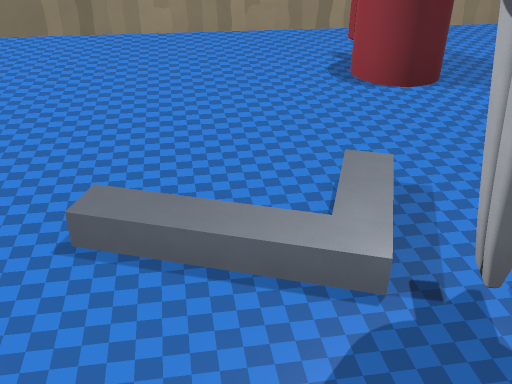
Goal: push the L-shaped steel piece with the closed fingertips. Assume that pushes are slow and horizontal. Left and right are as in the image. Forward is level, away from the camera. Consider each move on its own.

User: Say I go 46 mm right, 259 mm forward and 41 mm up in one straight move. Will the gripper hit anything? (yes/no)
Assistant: no

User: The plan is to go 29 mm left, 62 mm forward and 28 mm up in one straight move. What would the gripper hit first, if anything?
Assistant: Nothing

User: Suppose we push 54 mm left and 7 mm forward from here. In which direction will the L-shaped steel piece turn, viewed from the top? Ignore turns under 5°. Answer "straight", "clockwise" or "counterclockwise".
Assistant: clockwise

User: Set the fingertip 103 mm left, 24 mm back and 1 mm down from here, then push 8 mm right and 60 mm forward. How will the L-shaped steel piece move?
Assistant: It slides, and turns clockwise by about 5° (seen from above).

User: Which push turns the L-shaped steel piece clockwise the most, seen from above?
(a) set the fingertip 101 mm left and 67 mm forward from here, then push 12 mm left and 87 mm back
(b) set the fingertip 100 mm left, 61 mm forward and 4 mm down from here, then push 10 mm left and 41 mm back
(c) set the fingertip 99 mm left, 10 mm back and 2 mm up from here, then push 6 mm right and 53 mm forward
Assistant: (c)

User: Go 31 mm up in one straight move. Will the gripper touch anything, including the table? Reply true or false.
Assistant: false

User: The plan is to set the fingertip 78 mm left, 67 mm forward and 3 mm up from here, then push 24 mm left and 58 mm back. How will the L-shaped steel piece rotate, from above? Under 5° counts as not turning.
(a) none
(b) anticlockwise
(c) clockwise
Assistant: a

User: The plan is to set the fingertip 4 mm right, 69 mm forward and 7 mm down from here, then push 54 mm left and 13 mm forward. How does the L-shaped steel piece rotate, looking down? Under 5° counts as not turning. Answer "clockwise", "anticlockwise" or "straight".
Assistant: anticlockwise

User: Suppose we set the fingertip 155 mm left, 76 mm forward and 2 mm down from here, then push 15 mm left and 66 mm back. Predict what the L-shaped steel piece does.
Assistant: It slides, and turns counterclockwise by about 30° (seen from above).

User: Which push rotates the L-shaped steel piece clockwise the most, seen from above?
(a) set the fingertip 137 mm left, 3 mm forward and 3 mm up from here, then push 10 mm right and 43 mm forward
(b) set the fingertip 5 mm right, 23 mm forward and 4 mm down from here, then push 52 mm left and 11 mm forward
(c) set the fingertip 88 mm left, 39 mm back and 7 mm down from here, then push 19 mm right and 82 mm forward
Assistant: (a)

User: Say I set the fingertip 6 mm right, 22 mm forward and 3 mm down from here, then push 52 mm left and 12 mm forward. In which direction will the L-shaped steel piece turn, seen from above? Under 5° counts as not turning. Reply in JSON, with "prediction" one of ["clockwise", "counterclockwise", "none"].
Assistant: {"prediction": "none"}
